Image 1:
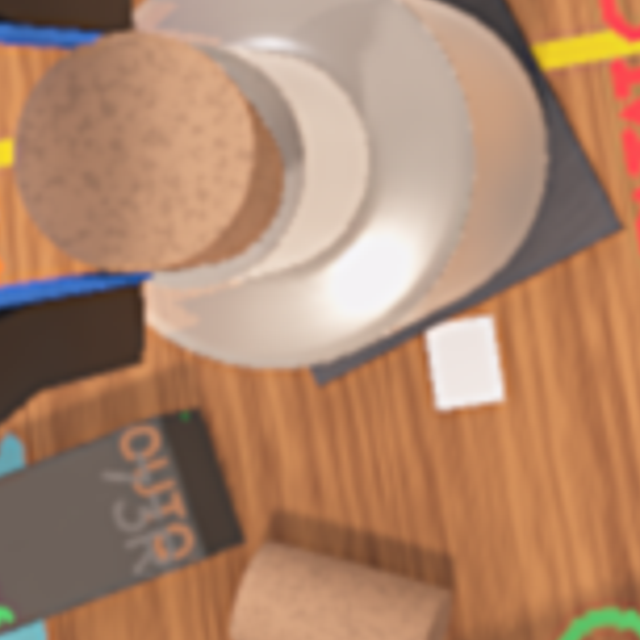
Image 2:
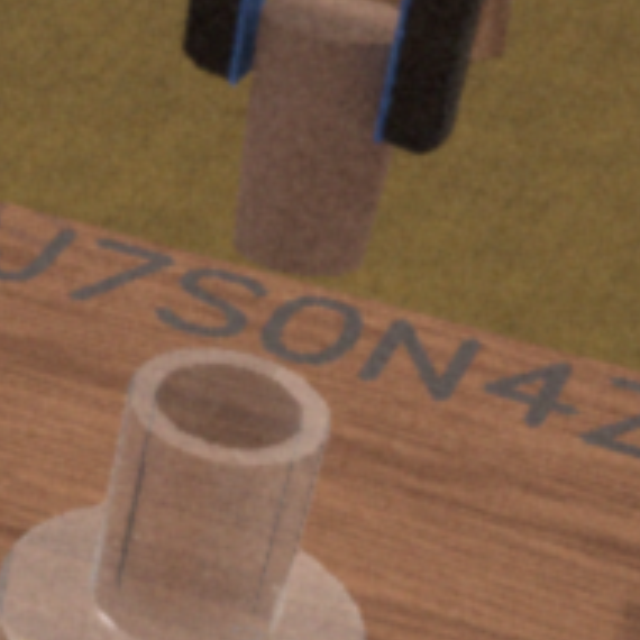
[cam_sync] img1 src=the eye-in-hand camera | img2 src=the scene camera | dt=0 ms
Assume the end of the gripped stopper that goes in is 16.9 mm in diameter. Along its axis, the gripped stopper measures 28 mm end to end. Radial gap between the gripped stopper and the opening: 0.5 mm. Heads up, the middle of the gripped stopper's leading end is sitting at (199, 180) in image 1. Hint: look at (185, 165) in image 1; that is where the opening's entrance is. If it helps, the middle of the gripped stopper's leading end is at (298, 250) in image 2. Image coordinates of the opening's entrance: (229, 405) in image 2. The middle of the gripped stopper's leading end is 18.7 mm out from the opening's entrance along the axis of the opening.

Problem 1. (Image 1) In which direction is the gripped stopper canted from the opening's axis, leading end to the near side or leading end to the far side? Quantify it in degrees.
Far side, 7.2°
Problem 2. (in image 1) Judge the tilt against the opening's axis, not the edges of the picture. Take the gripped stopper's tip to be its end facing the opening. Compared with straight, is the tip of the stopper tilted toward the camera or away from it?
The tip is tilted 7.2° away from the camera.
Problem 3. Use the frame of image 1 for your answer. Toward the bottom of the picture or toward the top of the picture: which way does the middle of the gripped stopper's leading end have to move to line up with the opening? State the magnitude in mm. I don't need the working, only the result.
Up, 1 mm
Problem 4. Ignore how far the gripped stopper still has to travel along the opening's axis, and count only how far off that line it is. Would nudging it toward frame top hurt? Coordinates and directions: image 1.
No
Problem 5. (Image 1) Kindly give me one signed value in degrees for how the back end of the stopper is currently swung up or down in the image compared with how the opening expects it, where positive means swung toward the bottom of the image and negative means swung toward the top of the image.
-5.3°
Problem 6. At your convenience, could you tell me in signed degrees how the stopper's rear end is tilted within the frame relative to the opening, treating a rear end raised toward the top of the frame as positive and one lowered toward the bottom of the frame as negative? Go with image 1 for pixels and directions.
+5.3°
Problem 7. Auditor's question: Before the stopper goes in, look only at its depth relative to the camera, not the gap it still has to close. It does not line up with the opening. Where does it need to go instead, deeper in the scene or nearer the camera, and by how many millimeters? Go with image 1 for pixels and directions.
Deeper in the scene, 7 mm
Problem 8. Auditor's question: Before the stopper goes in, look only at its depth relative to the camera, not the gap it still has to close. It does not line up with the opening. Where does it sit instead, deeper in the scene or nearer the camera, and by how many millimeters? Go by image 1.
Nearer the camera, 7 mm
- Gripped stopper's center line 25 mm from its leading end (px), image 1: (140, 154)
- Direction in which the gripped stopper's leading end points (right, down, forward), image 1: [0.01, 0.12, 0.99]
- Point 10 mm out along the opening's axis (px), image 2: (245, 334)
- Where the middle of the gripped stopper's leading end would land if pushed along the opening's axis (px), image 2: (265, 384)
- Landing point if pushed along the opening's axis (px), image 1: (255, 175)
